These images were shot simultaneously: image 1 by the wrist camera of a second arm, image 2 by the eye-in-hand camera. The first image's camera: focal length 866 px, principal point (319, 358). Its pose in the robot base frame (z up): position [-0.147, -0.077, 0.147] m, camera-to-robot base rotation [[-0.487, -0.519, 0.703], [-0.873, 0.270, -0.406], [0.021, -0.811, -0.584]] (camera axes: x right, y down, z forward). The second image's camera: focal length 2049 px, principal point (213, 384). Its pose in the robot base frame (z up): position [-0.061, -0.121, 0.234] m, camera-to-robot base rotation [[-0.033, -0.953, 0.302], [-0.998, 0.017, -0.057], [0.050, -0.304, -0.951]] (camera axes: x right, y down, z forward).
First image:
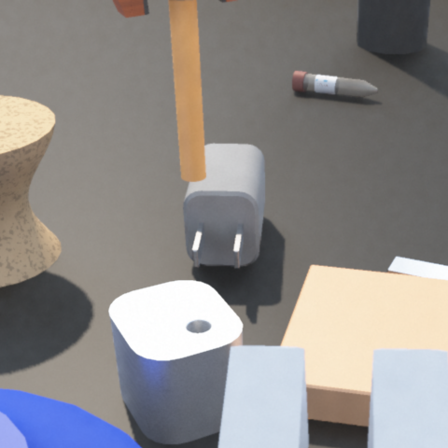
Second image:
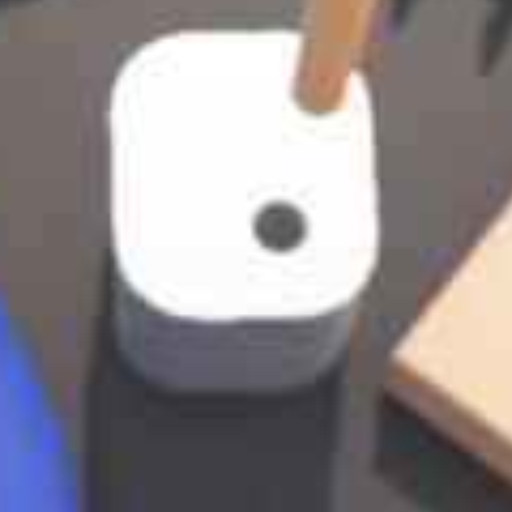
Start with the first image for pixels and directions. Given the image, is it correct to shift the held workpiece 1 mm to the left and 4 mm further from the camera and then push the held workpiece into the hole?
Yes. It's already straight, so go ahead.
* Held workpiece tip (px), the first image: (193, 176)
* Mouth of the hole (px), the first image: (198, 326)
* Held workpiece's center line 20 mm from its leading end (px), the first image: (187, 85)
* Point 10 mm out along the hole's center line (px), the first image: (196, 291)
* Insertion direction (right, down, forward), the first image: [-0.02, 0.81, 0.58]
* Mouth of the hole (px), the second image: (280, 226)
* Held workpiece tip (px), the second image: (318, 91)
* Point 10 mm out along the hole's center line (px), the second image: (287, 190)
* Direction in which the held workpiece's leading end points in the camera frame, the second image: [-0.05, 0.30, 0.95]
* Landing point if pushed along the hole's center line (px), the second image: (280, 259)
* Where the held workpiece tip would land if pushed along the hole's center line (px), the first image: (204, 334)
